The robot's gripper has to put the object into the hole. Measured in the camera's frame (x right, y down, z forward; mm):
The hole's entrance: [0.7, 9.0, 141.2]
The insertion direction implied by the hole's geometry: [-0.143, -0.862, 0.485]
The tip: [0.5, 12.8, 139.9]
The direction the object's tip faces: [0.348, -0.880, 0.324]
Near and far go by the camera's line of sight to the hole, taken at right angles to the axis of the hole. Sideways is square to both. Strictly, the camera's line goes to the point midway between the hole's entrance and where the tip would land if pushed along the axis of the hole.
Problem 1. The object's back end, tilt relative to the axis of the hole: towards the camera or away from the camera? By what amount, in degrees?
8° away

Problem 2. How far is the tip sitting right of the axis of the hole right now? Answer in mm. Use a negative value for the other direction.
-1

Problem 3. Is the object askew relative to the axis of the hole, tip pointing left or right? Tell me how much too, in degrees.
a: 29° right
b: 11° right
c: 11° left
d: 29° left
a

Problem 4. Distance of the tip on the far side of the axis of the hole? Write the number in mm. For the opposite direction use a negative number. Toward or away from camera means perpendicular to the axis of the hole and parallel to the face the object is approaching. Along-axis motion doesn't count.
1
